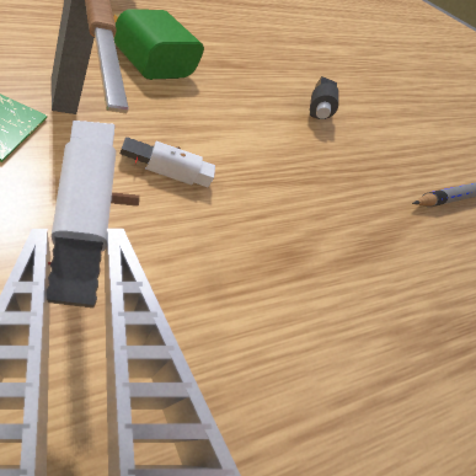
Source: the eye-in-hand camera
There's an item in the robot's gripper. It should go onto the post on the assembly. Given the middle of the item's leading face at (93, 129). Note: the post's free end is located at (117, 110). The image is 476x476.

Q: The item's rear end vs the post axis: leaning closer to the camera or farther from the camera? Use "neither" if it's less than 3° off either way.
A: farther
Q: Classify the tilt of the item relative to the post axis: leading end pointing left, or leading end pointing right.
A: right
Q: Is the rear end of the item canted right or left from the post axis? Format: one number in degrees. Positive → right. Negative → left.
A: -12.9
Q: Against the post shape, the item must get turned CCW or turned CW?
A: CW
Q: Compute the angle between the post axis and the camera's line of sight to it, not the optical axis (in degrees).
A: 33.9
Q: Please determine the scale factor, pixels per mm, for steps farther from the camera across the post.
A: 3.2
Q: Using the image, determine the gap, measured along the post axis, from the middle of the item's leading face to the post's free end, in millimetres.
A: 8.2
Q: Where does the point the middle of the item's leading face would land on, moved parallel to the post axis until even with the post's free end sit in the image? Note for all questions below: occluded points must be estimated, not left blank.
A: (91, 111)
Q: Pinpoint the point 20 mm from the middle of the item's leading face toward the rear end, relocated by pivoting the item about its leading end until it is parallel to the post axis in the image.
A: (100, 181)
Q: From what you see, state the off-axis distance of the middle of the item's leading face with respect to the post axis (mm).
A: 7.2
